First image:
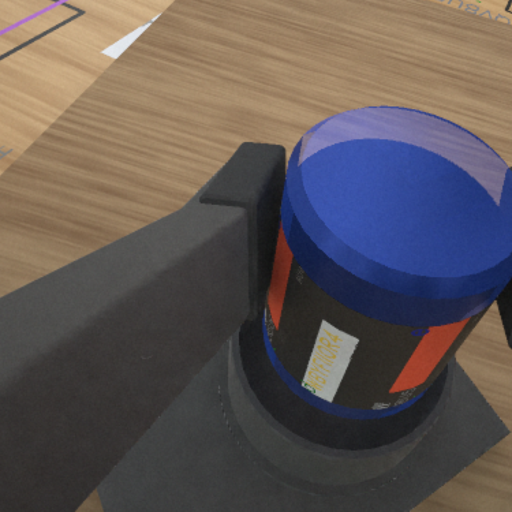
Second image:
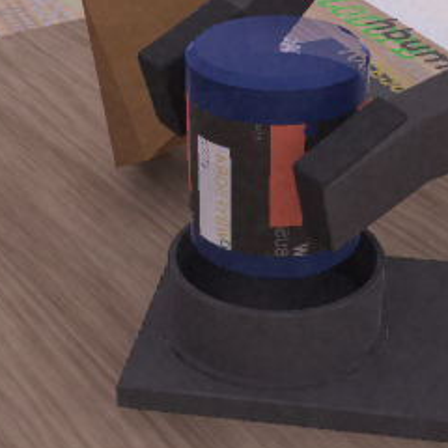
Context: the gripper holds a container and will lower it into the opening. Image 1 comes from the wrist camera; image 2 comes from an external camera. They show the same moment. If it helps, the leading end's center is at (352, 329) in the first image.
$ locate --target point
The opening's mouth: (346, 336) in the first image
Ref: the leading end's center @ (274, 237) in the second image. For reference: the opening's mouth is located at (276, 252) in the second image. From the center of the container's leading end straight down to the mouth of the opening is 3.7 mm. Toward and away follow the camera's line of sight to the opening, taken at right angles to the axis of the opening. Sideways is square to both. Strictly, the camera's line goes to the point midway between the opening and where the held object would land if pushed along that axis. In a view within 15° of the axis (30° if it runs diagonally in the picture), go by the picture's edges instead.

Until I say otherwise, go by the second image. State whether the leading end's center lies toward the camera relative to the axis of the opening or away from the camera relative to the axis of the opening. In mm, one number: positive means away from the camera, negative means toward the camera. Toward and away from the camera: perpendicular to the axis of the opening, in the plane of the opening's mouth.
1
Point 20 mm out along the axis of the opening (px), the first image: (366, 289)
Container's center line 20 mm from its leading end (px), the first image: (373, 279)
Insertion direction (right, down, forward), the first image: [-0.19, 0.67, 0.72]
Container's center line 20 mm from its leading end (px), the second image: (276, 161)
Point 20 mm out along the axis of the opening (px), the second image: (277, 177)
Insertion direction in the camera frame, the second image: [0.00, 0.87, 0.49]
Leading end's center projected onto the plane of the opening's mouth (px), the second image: (274, 251)
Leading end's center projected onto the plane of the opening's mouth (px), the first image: (349, 337)
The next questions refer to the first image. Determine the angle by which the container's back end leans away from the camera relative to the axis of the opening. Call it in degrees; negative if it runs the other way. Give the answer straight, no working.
0
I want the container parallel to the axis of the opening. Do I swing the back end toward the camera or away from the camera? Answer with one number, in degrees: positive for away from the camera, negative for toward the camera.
0
